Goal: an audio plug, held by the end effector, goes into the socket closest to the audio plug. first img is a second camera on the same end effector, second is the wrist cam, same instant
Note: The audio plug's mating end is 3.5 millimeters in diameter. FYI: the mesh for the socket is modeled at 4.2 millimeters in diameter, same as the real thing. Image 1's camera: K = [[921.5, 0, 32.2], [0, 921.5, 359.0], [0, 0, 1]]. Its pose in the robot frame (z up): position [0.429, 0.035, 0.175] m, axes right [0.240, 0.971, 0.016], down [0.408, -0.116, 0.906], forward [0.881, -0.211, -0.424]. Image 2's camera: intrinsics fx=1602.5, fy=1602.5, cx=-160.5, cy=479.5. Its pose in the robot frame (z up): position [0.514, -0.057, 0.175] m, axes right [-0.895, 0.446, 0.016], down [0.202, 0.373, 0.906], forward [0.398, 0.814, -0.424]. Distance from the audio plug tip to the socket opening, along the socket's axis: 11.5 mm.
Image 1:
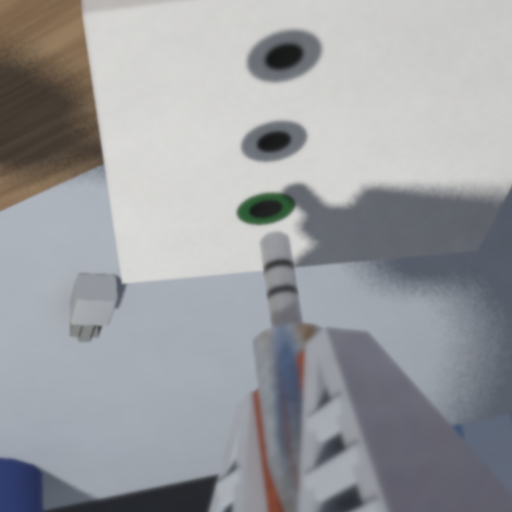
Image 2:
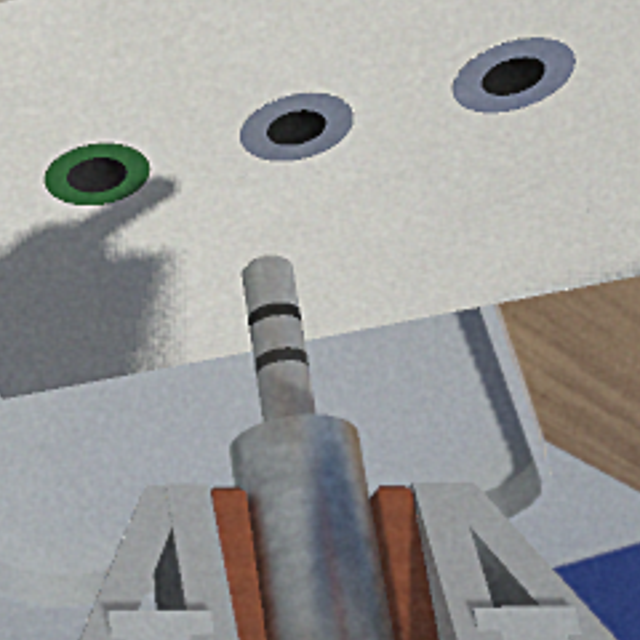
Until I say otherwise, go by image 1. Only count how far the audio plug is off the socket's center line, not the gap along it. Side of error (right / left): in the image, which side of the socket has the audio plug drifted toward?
Left
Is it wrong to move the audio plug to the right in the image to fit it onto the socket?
No
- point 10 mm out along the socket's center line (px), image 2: x=315, y=243
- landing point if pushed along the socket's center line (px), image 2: x=245, y=130
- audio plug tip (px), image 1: x=273, y=236
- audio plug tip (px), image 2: x=266, y=264
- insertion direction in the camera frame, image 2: [-0.02, -0.91, 0.42]
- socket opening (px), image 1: x=273, y=141
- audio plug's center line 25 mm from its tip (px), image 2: x=316, y=598
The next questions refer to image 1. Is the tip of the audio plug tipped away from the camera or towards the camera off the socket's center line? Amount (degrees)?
0°
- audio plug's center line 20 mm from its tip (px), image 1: x=296, y=387
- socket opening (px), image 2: x=296, y=127
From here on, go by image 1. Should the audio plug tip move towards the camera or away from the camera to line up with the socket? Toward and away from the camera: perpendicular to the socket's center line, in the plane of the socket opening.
towards
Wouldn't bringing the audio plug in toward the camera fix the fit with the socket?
Yes
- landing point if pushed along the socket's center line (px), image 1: x=262, y=159
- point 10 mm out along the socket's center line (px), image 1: x=284, y=209
